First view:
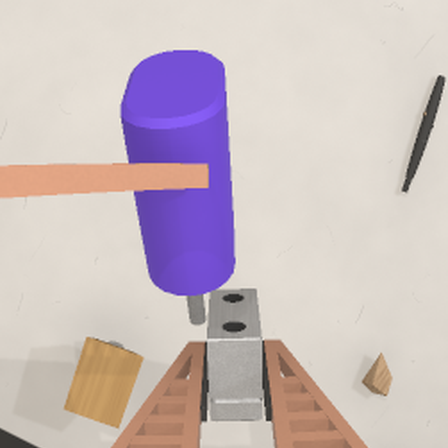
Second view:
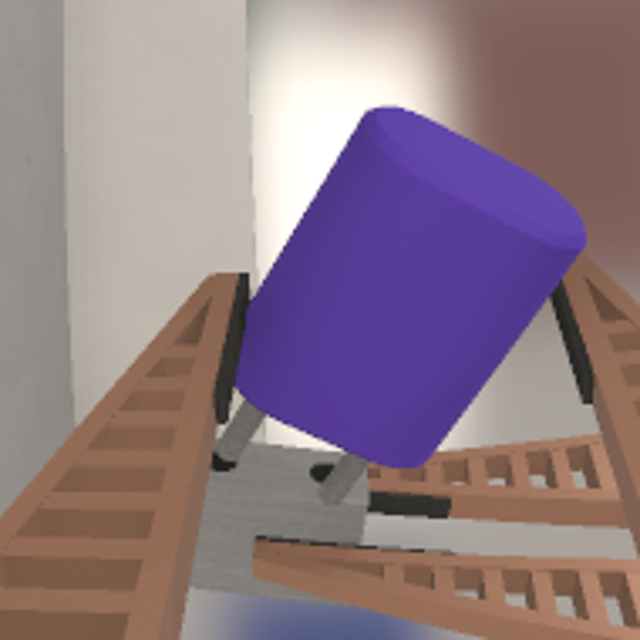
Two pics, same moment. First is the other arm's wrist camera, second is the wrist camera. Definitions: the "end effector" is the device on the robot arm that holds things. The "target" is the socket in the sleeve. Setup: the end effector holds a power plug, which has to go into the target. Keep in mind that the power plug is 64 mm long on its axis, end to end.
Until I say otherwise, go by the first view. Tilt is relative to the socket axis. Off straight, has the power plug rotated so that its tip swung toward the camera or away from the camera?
Away from the camera
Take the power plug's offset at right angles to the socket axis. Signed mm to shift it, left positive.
-9.6 mm
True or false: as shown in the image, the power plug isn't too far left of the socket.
False
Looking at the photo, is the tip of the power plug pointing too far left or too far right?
It's pointing too far right.
